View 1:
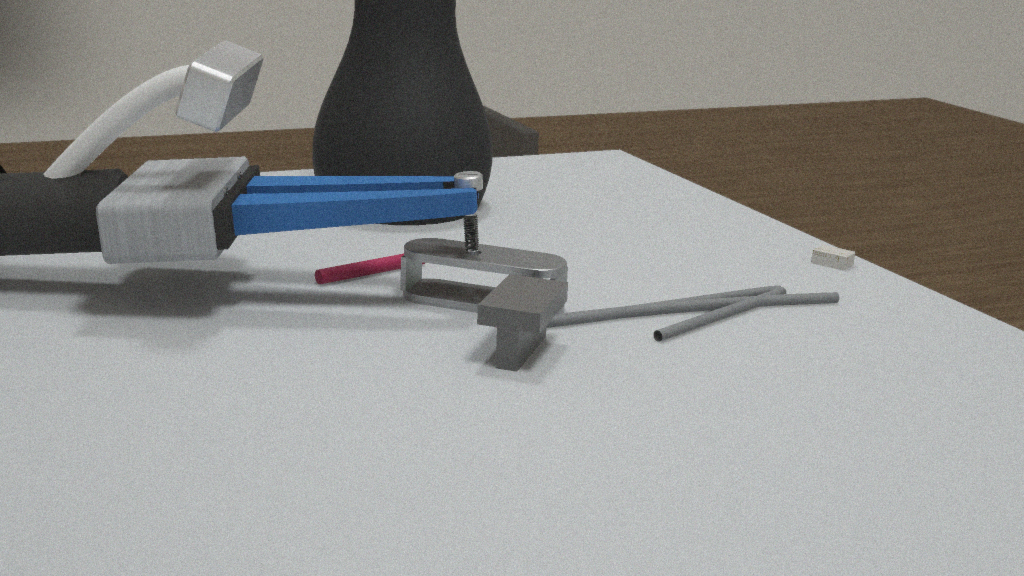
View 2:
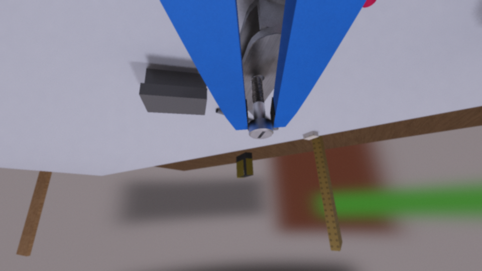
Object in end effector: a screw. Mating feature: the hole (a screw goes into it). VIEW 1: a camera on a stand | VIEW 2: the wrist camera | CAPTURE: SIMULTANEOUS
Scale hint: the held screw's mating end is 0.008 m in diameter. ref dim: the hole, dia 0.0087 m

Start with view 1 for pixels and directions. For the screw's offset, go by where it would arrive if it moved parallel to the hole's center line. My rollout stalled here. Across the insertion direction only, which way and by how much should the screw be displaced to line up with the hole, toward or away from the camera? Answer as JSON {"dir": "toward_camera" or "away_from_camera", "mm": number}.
{"dir": "away_from_camera", "mm": 1.5}
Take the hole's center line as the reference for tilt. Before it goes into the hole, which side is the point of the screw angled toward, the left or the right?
It's angled toward the right.
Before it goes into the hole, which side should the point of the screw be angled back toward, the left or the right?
It should be angled back toward the left.
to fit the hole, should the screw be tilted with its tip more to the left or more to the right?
left
